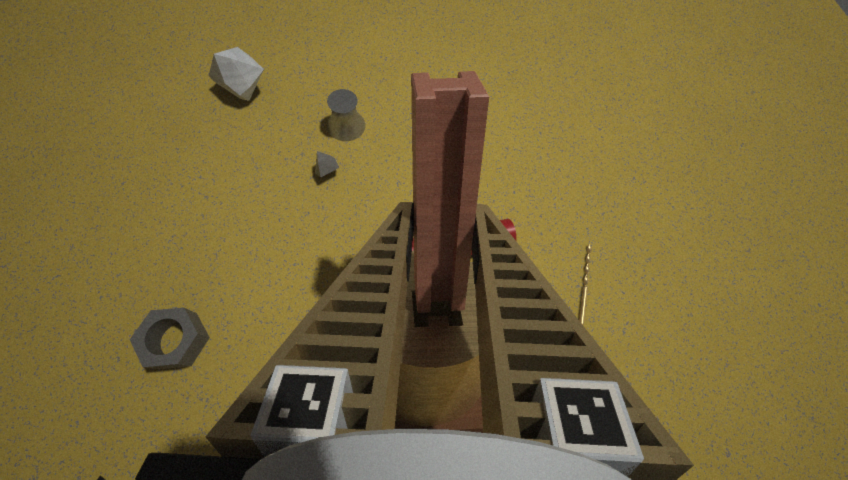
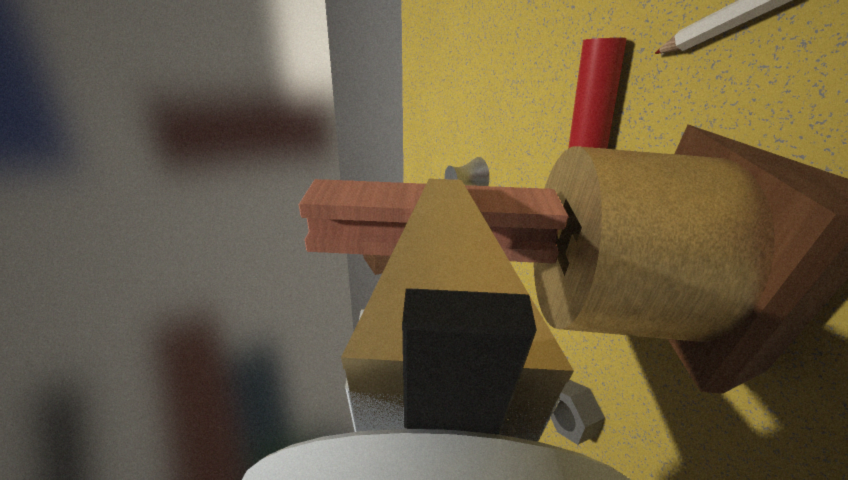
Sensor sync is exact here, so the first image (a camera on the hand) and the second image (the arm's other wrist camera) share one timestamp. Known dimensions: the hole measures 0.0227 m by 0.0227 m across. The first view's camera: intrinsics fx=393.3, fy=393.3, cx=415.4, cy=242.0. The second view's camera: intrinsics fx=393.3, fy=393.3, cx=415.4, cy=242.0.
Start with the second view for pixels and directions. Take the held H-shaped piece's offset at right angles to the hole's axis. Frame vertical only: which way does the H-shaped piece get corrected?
Toward the bottom
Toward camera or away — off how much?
4 mm away from the camera.
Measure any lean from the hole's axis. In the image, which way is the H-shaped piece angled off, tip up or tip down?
Tip up
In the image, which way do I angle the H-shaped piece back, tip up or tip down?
Tip down
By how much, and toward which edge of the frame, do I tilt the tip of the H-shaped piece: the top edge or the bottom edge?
2° toward the bottom edge
